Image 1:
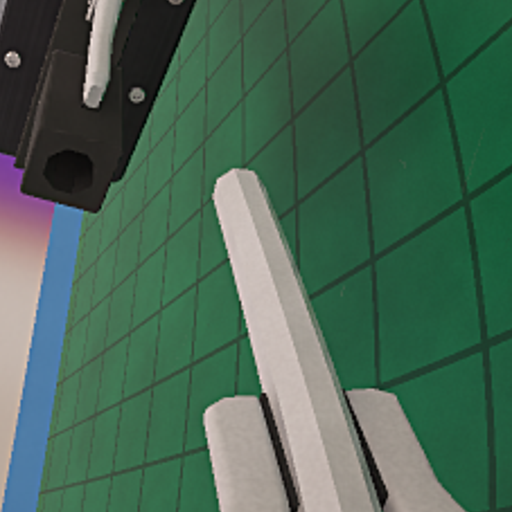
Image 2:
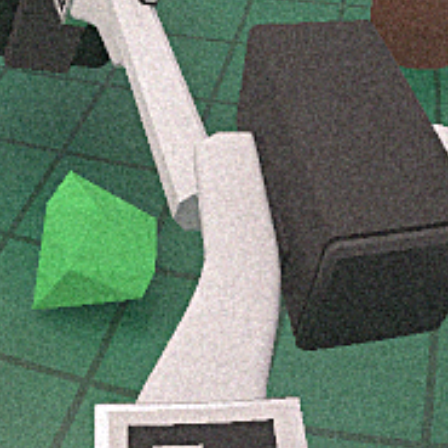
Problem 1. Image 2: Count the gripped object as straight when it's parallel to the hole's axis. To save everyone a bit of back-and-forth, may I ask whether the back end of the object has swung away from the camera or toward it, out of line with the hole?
Toward
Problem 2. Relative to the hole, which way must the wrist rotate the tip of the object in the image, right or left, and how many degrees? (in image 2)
Left, 6 degrees
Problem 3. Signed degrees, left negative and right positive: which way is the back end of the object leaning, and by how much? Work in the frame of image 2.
-6°
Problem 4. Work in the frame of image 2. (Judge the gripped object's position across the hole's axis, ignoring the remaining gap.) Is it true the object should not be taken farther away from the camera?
Yes
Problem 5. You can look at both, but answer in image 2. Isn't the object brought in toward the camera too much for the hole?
No
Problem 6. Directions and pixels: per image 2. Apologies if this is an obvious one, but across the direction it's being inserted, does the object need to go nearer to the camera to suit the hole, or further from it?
nearer
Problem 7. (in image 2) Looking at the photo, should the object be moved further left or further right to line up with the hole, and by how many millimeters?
Further right, 20 mm
